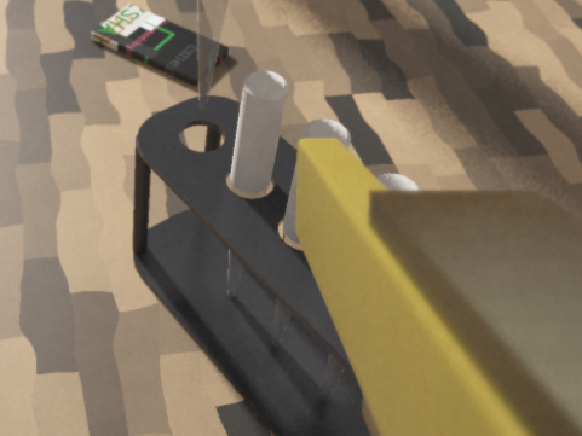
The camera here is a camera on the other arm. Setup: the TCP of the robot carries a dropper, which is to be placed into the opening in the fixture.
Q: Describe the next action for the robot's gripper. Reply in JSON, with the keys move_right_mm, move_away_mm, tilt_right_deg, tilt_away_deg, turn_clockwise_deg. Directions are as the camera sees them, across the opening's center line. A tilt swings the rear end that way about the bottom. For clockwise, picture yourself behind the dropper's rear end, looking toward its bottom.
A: {"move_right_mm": 0.7, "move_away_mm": -0.9, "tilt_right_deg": 0, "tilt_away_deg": -1, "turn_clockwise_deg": 0}
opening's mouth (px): (201, 135)
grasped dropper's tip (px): (202, 107)
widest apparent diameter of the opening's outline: 46 px
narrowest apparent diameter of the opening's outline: 31 px
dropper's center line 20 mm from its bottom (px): (207, 50)
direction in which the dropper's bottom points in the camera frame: [-0.06, 0.75, 0.65]
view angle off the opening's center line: 47°
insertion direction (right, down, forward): [-0.07, 0.75, 0.66]
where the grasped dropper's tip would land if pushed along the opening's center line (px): (199, 133)
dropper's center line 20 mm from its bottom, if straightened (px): (208, 51)
